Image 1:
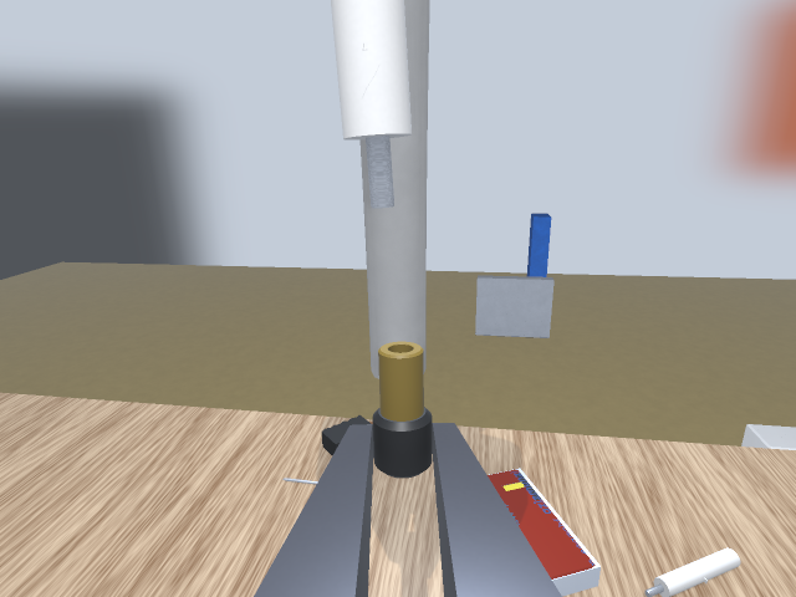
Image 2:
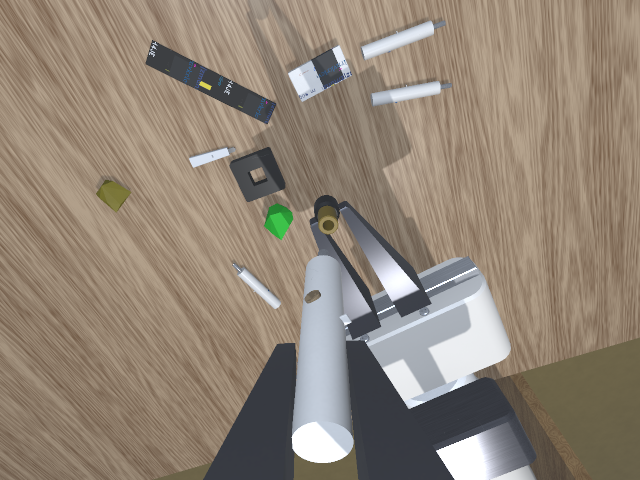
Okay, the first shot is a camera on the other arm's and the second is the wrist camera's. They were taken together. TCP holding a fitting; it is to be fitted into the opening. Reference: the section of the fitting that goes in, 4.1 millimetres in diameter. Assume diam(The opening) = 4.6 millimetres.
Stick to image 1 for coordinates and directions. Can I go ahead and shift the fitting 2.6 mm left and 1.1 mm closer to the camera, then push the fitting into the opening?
Not yet. That move goes the wrong way. Tilt the fitting's tail end 2.7° right, pivoting on its tip. Move the fitting 2.6 mm right and 1.1 mm closer to the camera. Then guide it straight in.
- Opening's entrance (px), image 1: (400, 348)
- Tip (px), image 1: (382, 207)
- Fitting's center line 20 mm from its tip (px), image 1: (373, 82)
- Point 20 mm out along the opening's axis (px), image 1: (398, 239)
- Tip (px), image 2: (323, 253)
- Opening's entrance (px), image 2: (328, 225)
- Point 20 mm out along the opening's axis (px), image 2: (330, 246)
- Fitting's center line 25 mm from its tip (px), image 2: (323, 294)
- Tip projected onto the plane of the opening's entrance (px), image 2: (321, 226)
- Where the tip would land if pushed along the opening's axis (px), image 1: (386, 346)
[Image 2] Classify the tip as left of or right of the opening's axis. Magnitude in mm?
2.8 mm left
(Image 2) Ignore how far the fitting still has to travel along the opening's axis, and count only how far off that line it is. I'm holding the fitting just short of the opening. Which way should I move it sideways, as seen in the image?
Right.
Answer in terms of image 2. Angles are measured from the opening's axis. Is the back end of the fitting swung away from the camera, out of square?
Yes
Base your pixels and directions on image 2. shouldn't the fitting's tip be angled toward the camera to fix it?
no
